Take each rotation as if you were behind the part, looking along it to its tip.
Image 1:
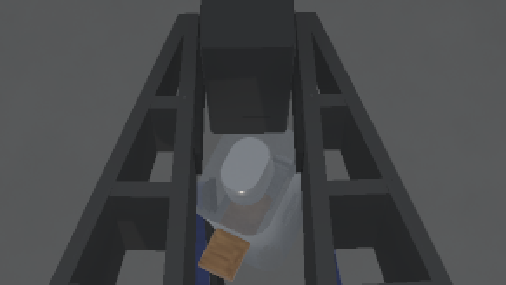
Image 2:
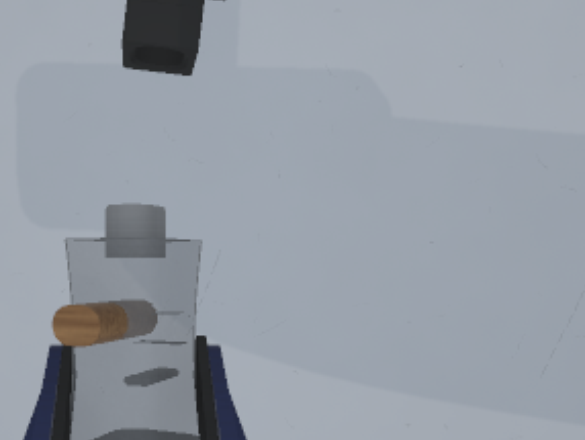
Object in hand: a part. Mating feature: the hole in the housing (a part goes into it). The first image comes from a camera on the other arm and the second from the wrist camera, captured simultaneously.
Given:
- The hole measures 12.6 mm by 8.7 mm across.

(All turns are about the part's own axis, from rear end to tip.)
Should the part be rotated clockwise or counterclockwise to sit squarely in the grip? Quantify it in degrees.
27 degrees clockwise
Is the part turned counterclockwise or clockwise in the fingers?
Counterclockwise
